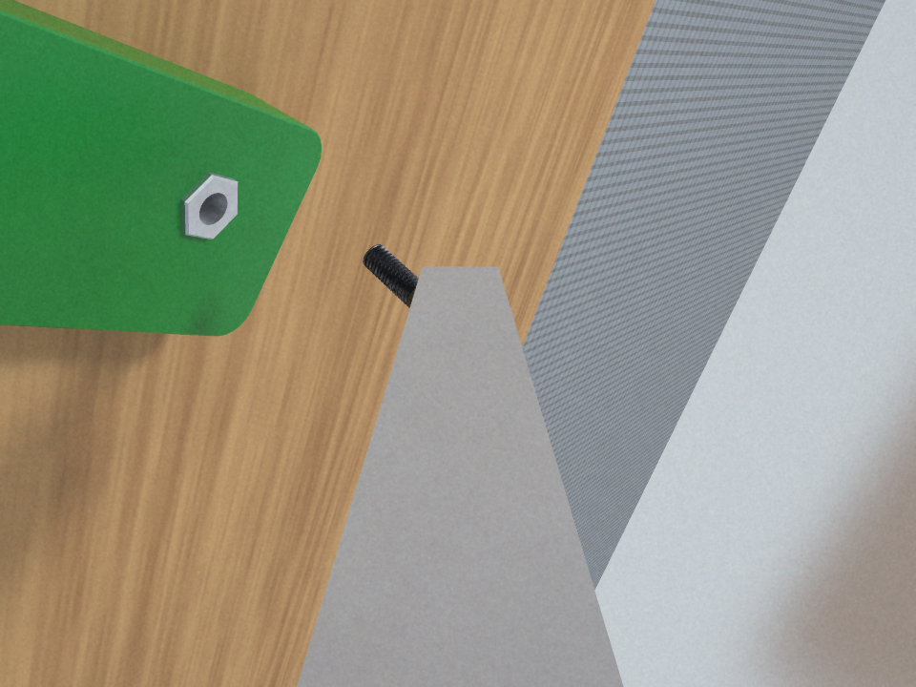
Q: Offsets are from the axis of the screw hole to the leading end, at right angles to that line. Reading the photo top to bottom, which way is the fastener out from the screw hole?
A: Toward the top
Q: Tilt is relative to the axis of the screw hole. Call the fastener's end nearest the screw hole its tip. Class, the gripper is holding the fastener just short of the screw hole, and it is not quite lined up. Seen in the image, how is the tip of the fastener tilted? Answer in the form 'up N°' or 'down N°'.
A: up 9°
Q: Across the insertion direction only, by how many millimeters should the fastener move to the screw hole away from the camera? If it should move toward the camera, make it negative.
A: -12 mm
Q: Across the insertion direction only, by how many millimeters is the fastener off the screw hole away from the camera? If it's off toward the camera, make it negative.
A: +12 mm
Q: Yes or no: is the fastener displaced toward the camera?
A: No
